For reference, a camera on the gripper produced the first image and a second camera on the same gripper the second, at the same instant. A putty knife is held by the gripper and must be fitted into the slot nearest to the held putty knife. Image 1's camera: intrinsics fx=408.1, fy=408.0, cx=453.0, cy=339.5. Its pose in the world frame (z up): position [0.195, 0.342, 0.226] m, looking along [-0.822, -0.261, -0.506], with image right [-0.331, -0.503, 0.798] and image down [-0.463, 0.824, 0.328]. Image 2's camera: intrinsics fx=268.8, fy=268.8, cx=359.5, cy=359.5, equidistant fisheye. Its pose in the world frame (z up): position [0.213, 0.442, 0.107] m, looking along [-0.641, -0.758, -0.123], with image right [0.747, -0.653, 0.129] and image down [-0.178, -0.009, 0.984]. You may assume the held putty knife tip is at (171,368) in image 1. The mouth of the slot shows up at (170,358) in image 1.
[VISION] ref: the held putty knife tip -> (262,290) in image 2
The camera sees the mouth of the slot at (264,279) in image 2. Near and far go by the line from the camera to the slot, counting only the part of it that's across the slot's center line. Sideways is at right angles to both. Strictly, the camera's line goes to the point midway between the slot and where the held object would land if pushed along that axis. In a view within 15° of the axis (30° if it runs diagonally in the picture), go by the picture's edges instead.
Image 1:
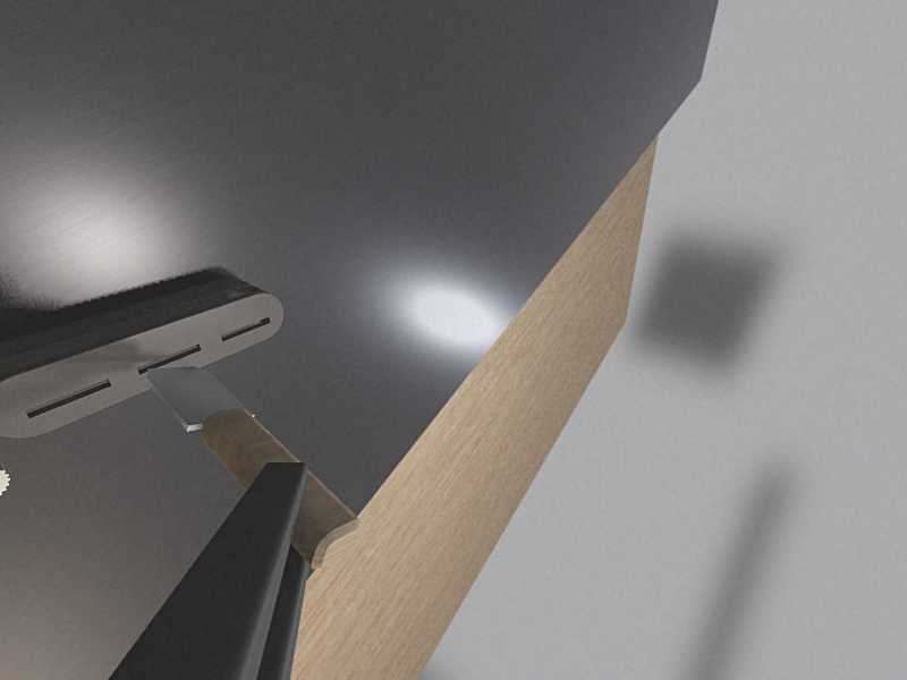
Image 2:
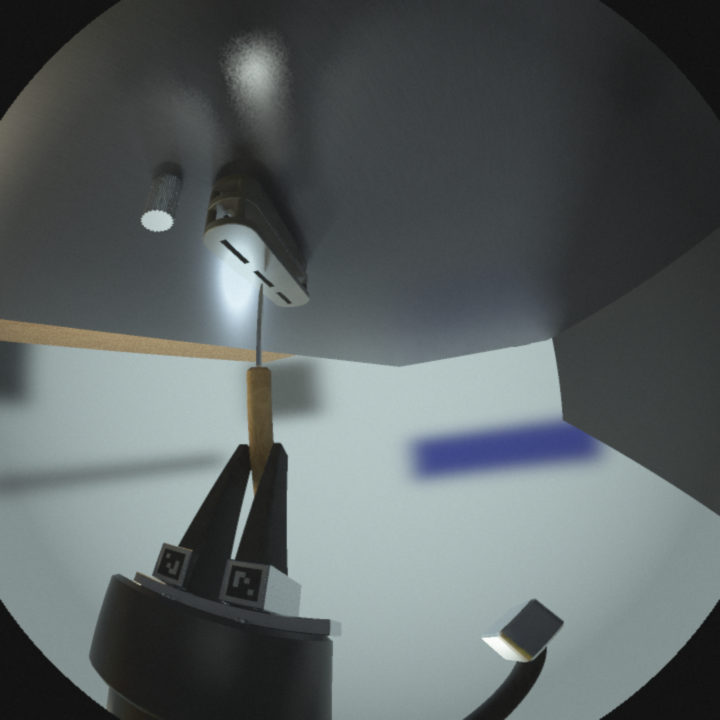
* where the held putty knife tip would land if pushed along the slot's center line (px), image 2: (262,277)
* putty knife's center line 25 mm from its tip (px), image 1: (197,395)
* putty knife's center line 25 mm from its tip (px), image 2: (259,330)
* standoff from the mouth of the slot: 8.3 mm
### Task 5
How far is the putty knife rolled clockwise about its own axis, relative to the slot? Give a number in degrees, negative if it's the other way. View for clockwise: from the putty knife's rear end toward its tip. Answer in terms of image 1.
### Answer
24
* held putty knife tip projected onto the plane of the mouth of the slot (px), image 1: (163,361)
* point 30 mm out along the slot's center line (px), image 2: (265,326)
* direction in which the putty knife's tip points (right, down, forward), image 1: [-0.76, -0.41, 0.50]
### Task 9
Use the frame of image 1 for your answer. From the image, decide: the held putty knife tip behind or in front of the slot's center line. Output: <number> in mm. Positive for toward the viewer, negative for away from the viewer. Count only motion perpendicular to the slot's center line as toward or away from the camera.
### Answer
1.0
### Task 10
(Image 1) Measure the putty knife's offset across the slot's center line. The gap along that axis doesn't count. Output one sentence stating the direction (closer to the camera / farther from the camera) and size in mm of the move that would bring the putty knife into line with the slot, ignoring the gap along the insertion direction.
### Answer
Move it 1.0 mm farther from the camera.
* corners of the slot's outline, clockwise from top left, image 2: (252,271), (258,270), (275,286), (269,287)
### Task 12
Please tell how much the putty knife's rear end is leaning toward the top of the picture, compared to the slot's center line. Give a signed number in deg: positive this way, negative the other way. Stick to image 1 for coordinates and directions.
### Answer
-4
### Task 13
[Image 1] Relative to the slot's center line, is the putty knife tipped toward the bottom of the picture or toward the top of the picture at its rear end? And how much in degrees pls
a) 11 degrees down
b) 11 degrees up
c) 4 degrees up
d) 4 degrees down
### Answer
d
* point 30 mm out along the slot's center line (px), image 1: (202,383)
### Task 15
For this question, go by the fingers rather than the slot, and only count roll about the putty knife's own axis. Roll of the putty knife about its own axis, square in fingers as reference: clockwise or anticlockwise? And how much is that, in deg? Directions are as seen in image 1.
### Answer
24 degrees clockwise
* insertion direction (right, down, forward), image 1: [-0.80, -0.33, 0.51]
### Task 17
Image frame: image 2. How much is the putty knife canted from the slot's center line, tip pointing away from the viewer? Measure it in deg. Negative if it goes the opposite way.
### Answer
1
